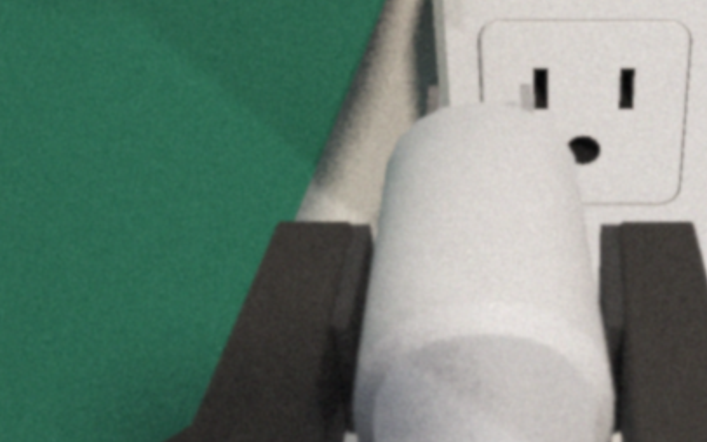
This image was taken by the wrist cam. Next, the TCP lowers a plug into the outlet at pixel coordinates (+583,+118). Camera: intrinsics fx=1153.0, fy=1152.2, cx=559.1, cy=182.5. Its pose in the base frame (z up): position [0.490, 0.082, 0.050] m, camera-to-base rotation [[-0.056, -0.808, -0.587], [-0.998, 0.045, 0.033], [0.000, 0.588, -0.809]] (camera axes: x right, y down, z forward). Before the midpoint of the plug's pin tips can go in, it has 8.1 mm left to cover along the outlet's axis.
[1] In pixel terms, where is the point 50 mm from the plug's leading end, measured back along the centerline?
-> [484, 347]
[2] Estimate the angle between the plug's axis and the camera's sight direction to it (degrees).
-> 26.5 degrees
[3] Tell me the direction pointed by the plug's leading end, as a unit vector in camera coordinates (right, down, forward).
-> [-0.06, -0.48, 0.87]
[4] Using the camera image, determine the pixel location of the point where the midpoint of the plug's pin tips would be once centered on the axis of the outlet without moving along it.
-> [584, 148]
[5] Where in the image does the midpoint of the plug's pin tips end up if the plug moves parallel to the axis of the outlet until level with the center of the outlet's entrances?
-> [484, 106]
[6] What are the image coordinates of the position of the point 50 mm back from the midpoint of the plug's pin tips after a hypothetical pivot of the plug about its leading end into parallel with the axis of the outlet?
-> [457, 391]
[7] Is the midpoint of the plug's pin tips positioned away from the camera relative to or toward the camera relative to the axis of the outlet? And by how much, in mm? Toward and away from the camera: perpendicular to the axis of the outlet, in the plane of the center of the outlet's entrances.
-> Toward, 1.4 mm
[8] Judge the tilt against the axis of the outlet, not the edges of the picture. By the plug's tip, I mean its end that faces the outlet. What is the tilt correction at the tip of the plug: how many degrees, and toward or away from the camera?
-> 7.3° toward the camera
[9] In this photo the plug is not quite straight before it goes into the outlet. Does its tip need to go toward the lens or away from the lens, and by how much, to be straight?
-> Toward the lens, 7.3°
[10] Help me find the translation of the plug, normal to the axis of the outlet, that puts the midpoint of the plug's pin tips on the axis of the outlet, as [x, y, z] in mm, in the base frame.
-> [-2.9, -14.6, 0.0]
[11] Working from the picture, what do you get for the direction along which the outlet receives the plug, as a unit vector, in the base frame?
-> [0.00, 0.00, -1.00]
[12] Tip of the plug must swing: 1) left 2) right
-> 2
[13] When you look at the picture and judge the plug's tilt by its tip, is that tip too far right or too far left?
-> The tip is too far left.
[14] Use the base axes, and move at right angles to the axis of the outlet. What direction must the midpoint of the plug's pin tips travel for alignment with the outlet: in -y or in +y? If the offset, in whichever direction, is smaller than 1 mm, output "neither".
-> -y
